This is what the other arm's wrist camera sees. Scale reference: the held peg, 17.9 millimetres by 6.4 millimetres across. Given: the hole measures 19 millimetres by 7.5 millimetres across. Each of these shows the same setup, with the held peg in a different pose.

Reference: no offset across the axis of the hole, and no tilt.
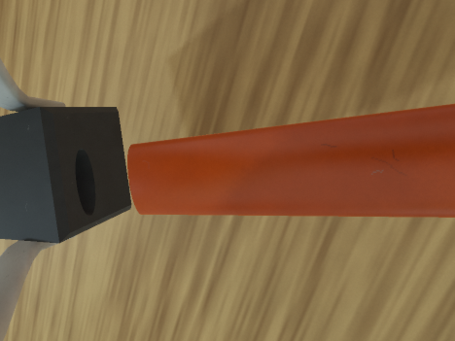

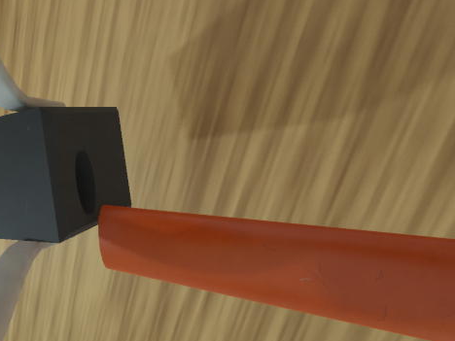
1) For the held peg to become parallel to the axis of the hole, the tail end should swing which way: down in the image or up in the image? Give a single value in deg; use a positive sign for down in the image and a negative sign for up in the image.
-5

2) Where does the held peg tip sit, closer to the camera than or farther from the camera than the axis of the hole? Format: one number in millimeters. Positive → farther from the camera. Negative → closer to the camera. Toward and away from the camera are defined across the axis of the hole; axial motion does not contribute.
4.5
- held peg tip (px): [104, 236]
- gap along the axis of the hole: 3.3 mm

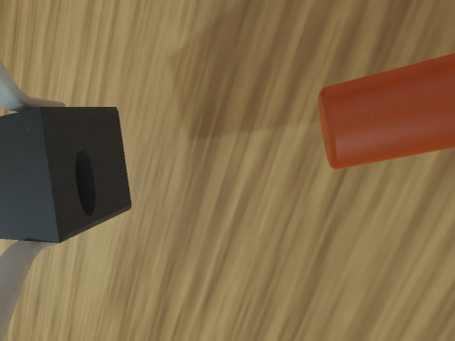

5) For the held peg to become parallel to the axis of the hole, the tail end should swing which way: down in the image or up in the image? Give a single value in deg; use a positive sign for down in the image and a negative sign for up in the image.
8

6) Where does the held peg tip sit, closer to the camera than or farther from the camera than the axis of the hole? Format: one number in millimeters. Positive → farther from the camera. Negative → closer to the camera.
-1.0
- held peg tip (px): [325, 131]
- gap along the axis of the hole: 59.4 mm

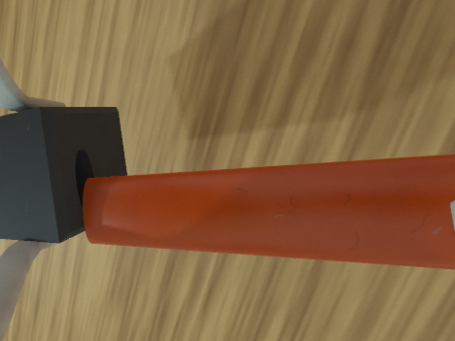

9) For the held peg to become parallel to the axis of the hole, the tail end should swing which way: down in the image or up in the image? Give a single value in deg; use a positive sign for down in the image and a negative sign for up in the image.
0

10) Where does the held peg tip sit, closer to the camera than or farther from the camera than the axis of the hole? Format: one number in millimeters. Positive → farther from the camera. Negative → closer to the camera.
1.0
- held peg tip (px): [88, 210]
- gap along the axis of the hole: 0.1 mm

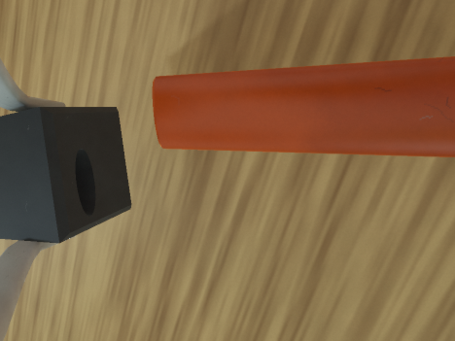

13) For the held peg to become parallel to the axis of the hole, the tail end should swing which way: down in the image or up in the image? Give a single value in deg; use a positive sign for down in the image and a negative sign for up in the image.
-8

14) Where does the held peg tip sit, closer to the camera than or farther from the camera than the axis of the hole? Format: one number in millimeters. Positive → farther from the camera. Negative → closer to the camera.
0.0
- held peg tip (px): [157, 113]
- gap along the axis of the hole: 25.0 mm

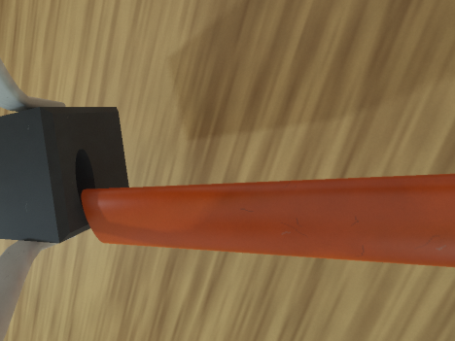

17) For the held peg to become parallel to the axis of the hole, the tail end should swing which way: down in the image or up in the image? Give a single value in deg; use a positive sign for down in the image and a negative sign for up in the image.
0

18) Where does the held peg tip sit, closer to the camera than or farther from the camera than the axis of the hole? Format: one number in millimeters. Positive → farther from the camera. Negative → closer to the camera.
2.4
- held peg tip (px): [93, 216]
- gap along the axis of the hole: 0.8 mm

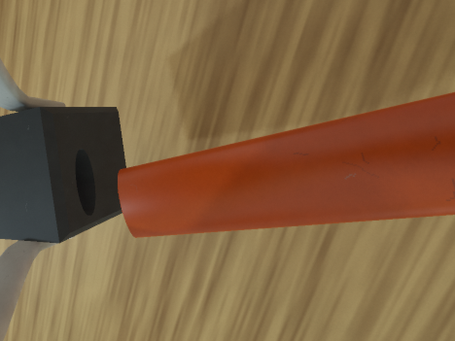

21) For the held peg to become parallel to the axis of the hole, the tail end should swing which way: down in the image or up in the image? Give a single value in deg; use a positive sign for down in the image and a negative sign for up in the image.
6

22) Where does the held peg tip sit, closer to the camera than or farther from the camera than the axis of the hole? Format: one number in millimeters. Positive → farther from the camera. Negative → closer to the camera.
1.0
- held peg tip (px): [126, 203]
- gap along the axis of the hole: 12.9 mm

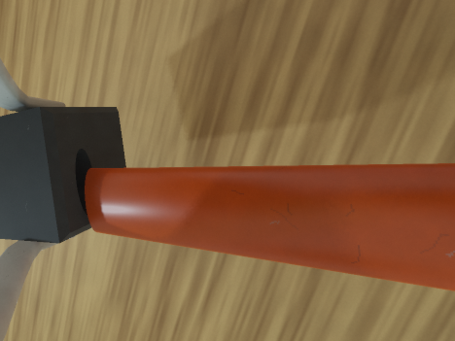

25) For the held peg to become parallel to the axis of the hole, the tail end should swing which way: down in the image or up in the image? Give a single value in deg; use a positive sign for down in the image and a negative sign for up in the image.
-3

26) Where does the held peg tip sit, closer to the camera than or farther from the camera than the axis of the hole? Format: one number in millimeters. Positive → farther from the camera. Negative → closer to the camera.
1.1
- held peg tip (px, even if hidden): [92, 200]
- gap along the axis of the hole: 1.3 mm
